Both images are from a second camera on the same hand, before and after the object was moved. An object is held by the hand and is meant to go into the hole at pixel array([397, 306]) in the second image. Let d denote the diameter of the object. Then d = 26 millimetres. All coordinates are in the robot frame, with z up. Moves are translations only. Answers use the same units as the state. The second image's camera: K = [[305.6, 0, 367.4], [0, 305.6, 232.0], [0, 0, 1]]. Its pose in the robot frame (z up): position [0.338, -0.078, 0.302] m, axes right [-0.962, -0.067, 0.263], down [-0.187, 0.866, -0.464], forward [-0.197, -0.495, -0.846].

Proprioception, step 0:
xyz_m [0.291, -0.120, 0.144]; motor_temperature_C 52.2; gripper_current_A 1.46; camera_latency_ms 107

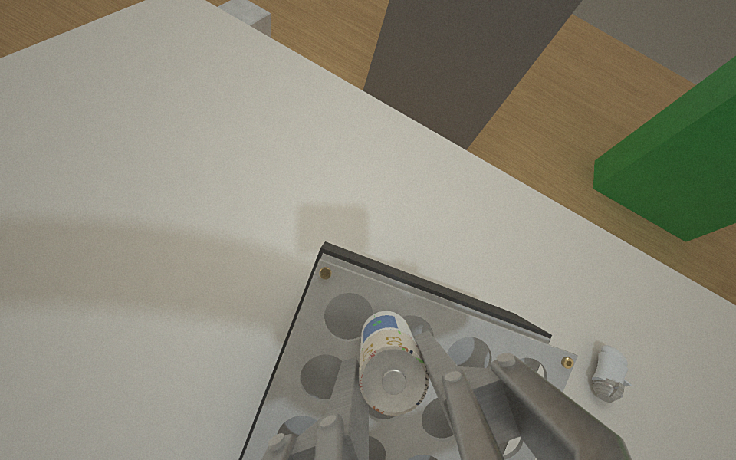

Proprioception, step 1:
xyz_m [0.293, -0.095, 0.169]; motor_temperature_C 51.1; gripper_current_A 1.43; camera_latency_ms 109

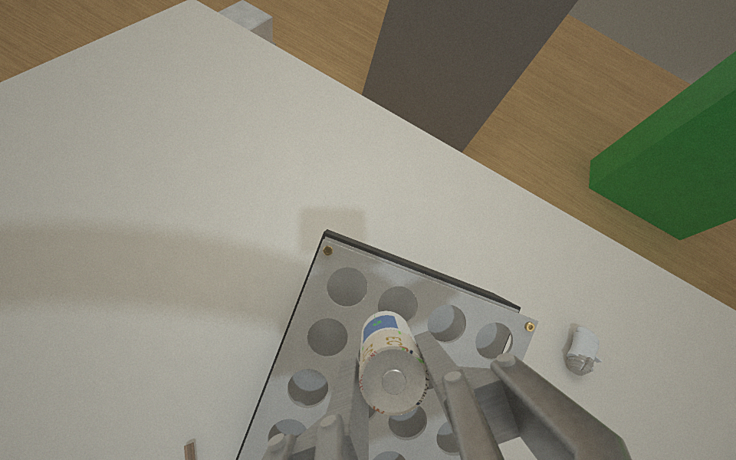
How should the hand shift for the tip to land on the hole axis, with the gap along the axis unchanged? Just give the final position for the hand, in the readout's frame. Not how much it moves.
[0.281, -0.100, 0.174]
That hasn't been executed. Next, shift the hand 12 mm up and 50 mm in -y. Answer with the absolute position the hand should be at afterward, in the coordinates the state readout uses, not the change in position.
[0.293, -0.145, 0.181]
